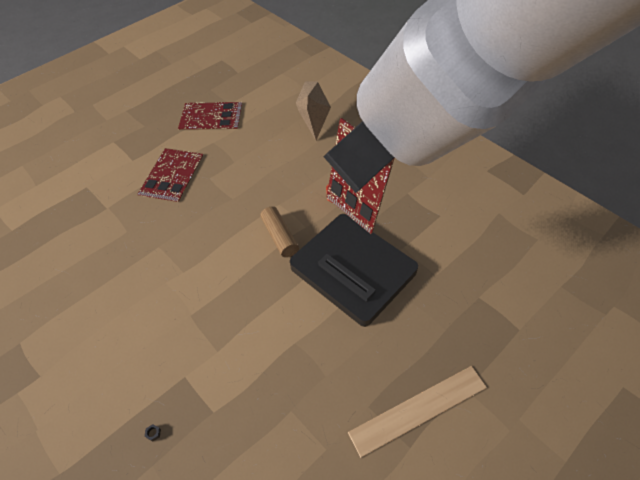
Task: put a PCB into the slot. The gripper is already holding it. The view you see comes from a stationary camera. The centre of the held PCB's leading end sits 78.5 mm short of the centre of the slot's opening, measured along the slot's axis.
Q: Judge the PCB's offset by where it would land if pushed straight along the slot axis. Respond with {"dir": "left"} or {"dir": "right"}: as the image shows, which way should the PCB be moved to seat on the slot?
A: {"dir": "left"}
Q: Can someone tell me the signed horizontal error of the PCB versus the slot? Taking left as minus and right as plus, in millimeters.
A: +2 mm
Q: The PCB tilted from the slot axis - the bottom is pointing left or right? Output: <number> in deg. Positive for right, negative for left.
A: -8.9
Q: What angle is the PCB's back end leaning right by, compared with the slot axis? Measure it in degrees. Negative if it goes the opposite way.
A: 8.9
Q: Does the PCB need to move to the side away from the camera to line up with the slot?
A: No
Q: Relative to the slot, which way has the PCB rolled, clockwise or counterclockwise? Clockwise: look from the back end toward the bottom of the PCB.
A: Clockwise
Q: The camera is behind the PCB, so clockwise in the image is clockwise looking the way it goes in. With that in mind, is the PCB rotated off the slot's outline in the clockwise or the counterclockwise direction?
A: It's rotated off in the clockwise direction.
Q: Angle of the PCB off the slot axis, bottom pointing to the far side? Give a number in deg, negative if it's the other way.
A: -6.4
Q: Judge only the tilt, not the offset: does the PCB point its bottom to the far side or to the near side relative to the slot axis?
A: Near side
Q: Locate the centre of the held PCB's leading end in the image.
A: [348, 214]
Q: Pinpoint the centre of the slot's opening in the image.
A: [346, 275]
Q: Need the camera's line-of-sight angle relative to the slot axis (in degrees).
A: 31.3
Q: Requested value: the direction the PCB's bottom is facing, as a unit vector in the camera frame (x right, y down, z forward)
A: [-0.12, 0.66, 0.74]
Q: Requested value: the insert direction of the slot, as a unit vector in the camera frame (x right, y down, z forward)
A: [0.03, 0.58, 0.81]
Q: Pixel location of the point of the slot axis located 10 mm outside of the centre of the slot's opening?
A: [346, 269]
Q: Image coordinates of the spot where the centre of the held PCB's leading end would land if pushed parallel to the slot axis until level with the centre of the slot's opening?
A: [348, 273]
